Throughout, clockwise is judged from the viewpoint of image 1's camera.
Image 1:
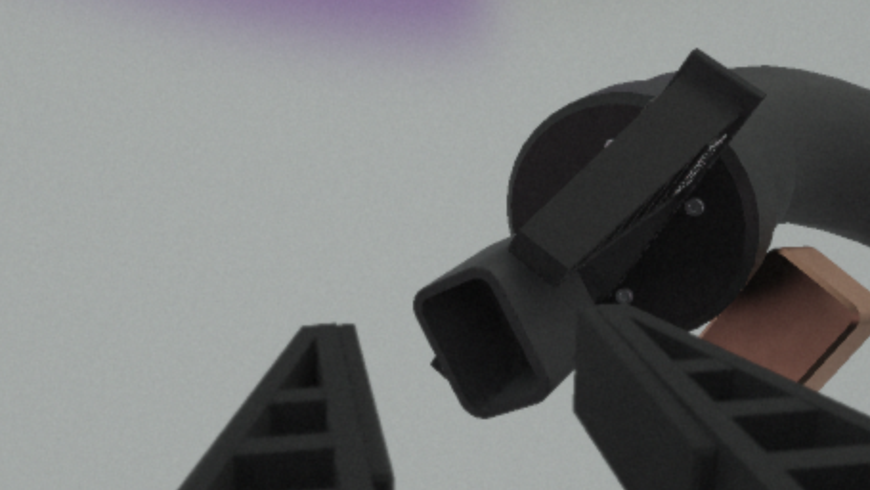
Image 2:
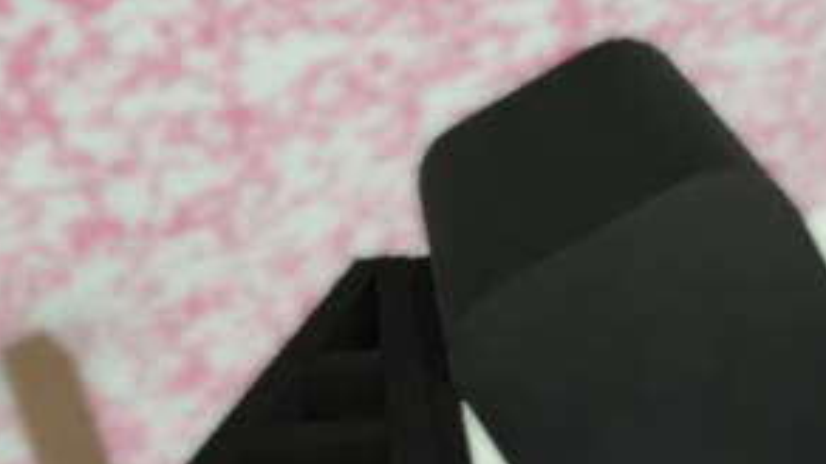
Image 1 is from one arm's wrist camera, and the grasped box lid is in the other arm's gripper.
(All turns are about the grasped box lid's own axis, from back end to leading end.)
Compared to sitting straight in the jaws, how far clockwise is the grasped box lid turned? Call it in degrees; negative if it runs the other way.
+28.1
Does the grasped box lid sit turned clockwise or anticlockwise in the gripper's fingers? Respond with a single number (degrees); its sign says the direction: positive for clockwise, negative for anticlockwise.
+28.1
